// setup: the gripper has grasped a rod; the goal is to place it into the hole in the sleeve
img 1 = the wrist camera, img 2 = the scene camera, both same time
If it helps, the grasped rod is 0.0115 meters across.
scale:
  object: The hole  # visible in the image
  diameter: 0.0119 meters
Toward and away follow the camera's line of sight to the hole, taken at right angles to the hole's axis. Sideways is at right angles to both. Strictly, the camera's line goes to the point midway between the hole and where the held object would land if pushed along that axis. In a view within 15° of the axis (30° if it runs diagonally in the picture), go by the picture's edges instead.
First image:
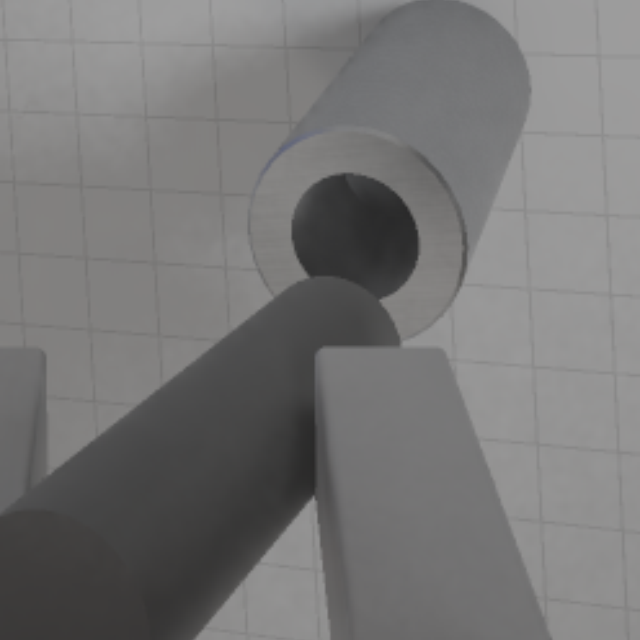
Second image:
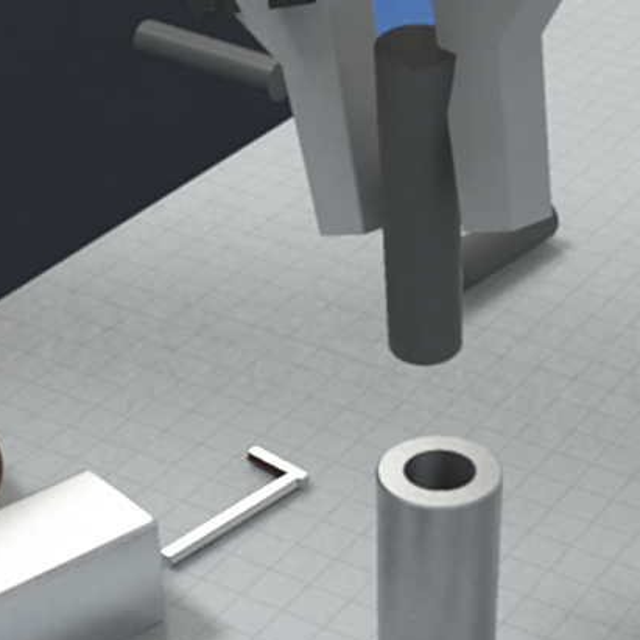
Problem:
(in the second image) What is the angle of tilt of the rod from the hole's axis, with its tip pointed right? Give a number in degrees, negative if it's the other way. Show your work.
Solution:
Tip at [425, 341]
50 mm back along its center line: [416, 51]
If it were straight, that would be at [429, 24]
The difference has a component of 11.7 px left
At about 7.41 px/mm, that's 11.7 / 7.41 = 1.6 mm
Its tail end leans asin(1.6 / 50) = 2° that way, so its tip points right
Answer: 2

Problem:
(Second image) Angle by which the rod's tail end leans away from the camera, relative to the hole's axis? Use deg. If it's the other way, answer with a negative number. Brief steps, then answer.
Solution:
Tip at [425, 341]
50 mm back along its center line: [416, 51]
If it were straight, that would be at [429, 24]
The difference has a component of 22.5 px toward the camera
At about 2.83 px/mm, that's 22.5 / 2.83 = 8.0 mm
Its tail end leans asin(8.0 / 50) = 9° that way, so its tip points away from the camera
Answer: -9

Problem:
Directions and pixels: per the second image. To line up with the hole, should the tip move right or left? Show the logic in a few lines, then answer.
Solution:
Tip at [425, 341], hole at [439, 470]
Gap along the axis ≈ 22.7 mm
Pushed straight in, it lands at [423, 463]
Its miss has a component of 15.9 px left
Scale that way ≈ 6.23 px/mm
Offset = 15.9 / 6.23 = 2.6 mm
Answer: right

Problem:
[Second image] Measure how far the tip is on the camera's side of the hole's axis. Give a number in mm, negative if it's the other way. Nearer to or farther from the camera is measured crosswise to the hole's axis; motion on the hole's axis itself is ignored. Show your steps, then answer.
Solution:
The second image: tip at [425, 341], hole at [439, 470]
The first image: tip at [331, 352], hole at [354, 237]
Let g be the gap along the axis, d the offset away from the second image's camera, and s the offset to the right in the second image
s ≈ -2.5 mm
In the second image it looks 19.7 mm out along the axis: 0.82 g + 0.57 d = 19.7
In the first image it looks 2.8 mm across the axis (right is positive): 0.88 d - 0.48 s = 2.8
Solving: g = 22.8 mm, d = 1.8 mm
Answer: -1.8
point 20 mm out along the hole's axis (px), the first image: [300, 331]
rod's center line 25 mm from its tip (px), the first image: [220, 459]
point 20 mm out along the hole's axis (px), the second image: [441, 362]
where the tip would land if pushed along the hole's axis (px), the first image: [388, 242]
